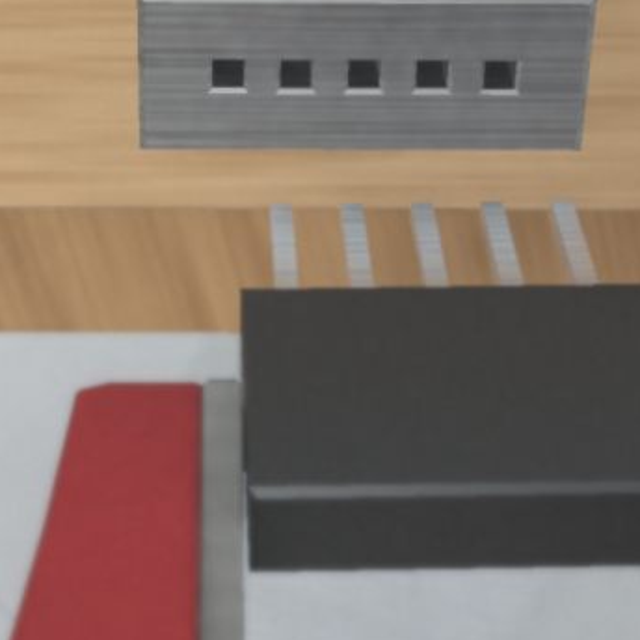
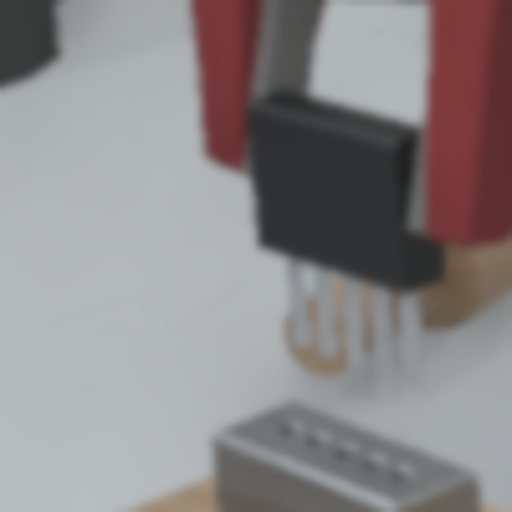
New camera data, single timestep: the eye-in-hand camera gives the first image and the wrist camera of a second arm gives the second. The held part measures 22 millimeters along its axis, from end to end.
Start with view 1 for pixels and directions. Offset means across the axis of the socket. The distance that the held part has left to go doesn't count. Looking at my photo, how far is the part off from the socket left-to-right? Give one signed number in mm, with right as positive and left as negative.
+2 mm

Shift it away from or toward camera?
Toward

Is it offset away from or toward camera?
Away
